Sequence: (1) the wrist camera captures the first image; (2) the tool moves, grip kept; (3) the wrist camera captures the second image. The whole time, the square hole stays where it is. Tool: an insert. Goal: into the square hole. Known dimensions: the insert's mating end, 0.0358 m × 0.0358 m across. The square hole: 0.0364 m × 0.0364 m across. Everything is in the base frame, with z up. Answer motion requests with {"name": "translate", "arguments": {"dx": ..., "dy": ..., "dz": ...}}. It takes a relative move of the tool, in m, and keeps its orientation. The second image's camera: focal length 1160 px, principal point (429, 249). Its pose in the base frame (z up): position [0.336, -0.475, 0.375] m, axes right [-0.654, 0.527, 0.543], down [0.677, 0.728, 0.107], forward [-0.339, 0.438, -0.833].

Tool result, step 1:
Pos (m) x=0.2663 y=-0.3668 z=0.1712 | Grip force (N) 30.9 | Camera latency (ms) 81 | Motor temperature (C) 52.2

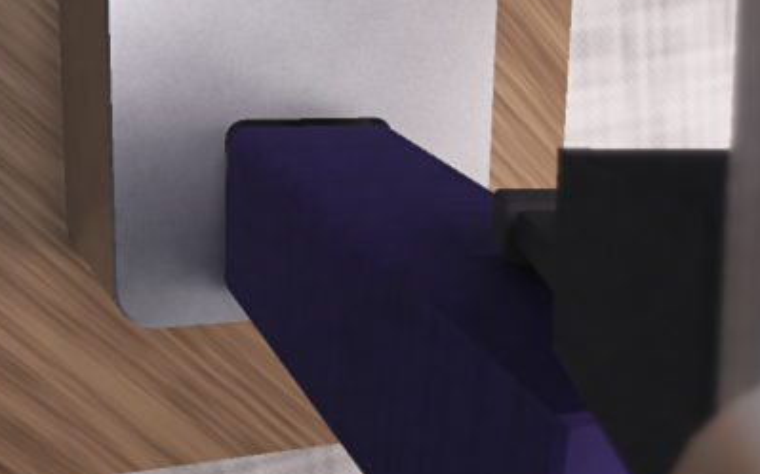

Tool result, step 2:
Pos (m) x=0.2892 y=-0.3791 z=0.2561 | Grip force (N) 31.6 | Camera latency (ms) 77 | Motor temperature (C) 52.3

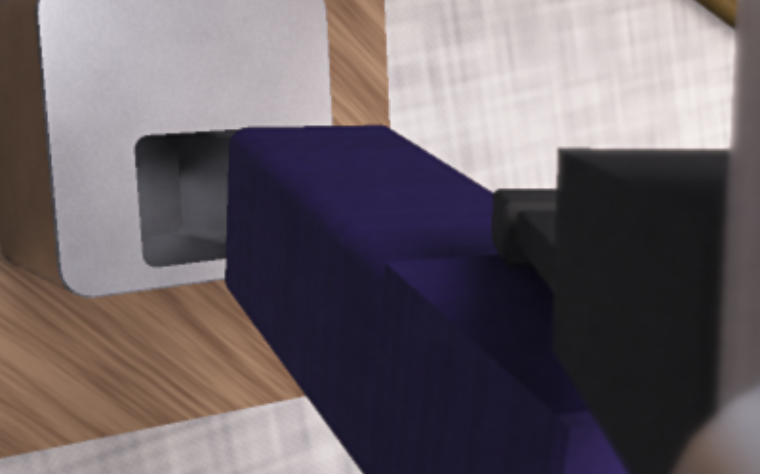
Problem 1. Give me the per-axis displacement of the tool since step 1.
x=0.0229 y=-0.0123 z=0.0849
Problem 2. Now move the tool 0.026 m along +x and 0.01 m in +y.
{"name": "translate", "arguments": {"dx": 0.0260, "dy": 0.0100, "dz": 0.0000}}
